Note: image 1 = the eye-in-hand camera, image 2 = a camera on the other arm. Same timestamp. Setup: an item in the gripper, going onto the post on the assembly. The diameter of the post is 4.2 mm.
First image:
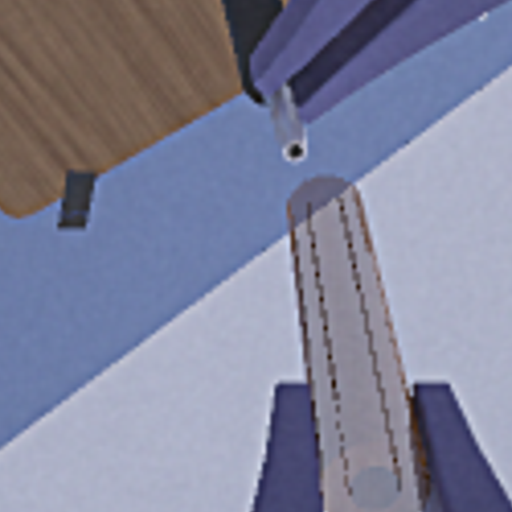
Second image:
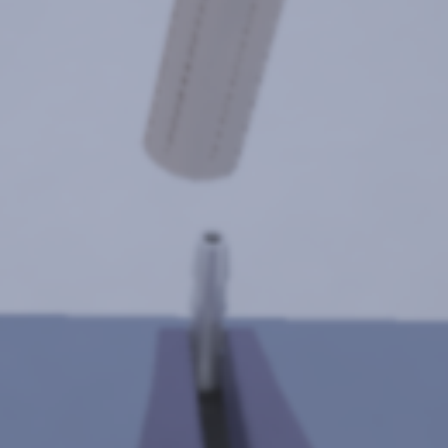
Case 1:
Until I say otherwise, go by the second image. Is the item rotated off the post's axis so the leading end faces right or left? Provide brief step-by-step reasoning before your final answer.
Leading end at (190, 152)
10 mm back along its center line: (211, 68)
If it were straight, that would be at (194, 65)
The difference has a component of 16.9 px right
At about 10.59 px/mm, that's 16.9 / 10.59 = 1.6 mm
Its tail end leans asin(1.6 / 10) = 9° that way, so its leading end points left
Answer: left

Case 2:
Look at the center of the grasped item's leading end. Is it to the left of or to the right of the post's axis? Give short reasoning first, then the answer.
Leading end at (190, 152), post at (212, 238)
Gap along the axis ≈ 10.8 mm
Pushed straight on, it lands at (185, 238)
Its miss has a component of 26.8 px left
Scale that way ≈ 9.61 px/mm
Offset = 26.8 / 9.61 = 2.8 mm
Answer: left
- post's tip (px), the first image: (295, 151)
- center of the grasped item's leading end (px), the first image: (325, 208)
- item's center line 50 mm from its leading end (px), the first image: (372, 476)
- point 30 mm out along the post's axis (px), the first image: (337, 295)
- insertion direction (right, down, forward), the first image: [-0.08, -0.47, 0.88]
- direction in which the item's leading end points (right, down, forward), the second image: [-0.16, 0.86, 0.49]
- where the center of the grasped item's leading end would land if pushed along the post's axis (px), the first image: (310, 162)
